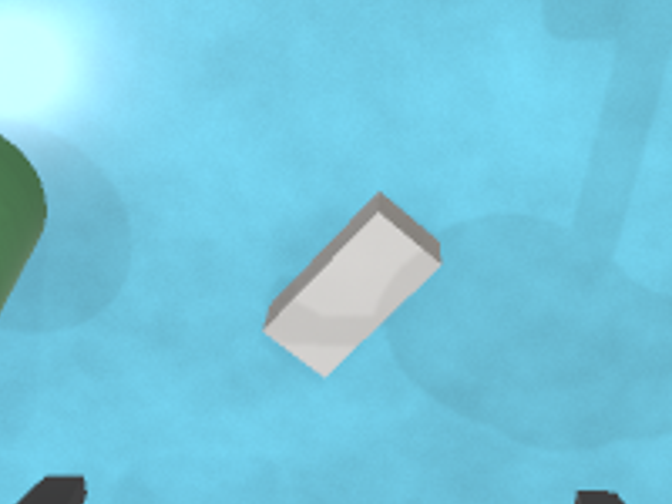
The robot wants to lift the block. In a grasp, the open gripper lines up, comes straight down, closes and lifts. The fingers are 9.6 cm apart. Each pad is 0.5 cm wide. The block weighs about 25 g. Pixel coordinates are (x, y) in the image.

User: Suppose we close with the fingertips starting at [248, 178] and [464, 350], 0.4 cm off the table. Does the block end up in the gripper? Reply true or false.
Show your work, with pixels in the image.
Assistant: Way in: clear.
The fingers overlap it by 1.4 cm from their tips.
Width at the pads: 2.6 cm
Once gripped, the pads press on it head-on.
Weight: about 25 g
Center of mass: [351, 285], 0.5 cm horizontally from the middle of where it's gripped
The pads can hold that.
Answer: true
